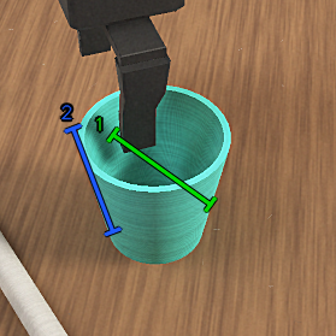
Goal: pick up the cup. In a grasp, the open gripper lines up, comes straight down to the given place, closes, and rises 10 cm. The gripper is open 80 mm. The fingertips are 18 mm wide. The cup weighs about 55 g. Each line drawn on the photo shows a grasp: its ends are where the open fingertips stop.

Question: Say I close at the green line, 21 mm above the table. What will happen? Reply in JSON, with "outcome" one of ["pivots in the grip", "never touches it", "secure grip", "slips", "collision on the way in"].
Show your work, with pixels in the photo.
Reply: Open fingertips: [113, 134] and [210, 204]
Way in: a finger hits the cup at [227, 130].
Answer: {"outcome": "collision on the way in"}
